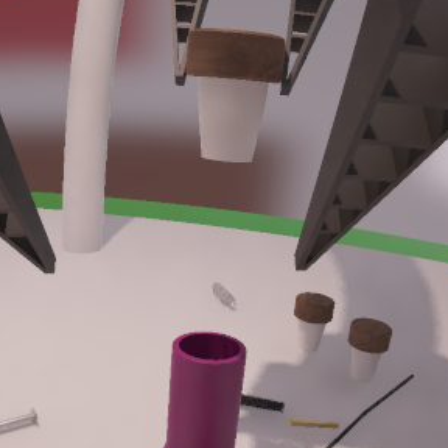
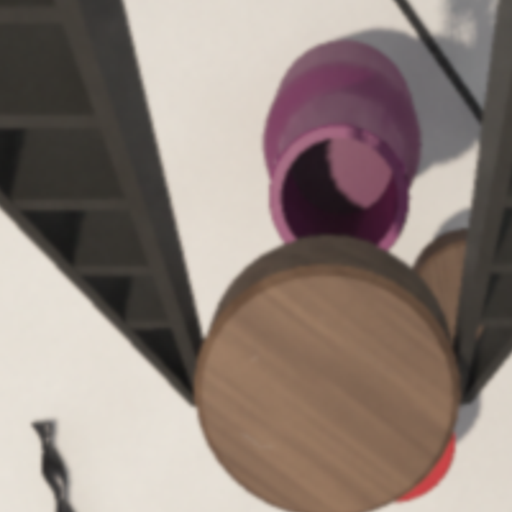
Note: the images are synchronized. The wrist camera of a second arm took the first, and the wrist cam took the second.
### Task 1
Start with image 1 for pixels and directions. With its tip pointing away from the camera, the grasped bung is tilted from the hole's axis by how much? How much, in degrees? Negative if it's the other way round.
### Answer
0
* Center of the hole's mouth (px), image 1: (209, 346)
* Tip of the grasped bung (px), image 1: (226, 158)
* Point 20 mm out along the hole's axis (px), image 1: (214, 295)
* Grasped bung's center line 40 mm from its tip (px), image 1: (236, 41)
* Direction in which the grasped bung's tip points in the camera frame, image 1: [-0.07, 0.88, 0.47]
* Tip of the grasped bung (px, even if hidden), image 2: (333, 299)
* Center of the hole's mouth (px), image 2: (339, 200)
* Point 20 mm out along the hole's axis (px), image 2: (338, 223)
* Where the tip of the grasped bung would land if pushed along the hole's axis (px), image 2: (339, 199)
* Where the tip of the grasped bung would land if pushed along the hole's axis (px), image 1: (209, 346)
